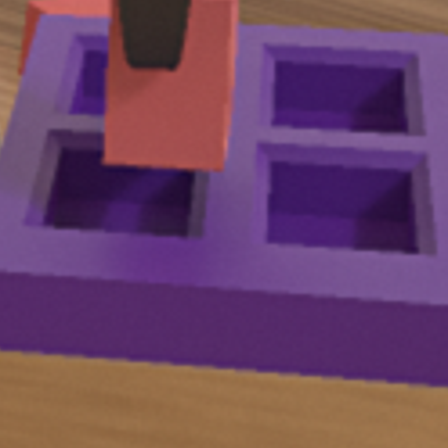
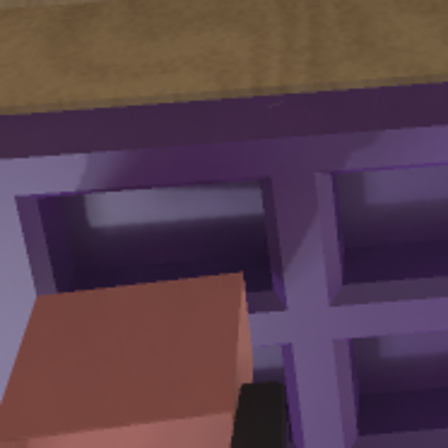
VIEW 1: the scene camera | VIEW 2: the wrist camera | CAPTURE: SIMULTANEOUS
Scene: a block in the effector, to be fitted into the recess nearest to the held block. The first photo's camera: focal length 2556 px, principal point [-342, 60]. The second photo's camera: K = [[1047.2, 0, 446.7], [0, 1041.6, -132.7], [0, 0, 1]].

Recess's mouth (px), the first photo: [121, 180]
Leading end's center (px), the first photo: [170, 136]
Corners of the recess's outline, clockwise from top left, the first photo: [61, 134], [198, 143], [187, 231], [39, 221]
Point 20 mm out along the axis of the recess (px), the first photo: [126, 43]
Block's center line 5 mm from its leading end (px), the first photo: [171, 101]
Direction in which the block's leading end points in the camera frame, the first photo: [0.01, 0.96, 0.29]
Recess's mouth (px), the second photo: [155, 254]
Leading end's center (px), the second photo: [148, 328]
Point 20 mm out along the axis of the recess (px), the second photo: [122, 366]
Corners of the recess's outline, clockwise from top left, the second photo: [31, 206], [257, 189], [272, 300], [56, 318]
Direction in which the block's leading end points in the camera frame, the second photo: [-0.13, -0.32, 0.94]
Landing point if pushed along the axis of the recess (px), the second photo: [158, 290]
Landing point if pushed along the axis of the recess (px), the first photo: [167, 185]
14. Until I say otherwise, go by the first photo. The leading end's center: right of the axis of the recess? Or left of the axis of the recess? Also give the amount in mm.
Right, 6.2 mm
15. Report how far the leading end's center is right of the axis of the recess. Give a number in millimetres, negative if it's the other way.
+6.2
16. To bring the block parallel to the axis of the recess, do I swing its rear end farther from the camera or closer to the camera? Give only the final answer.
Closer
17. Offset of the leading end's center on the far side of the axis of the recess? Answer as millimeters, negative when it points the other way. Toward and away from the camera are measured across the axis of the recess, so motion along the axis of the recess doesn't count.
-0.7
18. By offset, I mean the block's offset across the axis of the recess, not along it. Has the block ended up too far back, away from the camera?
No
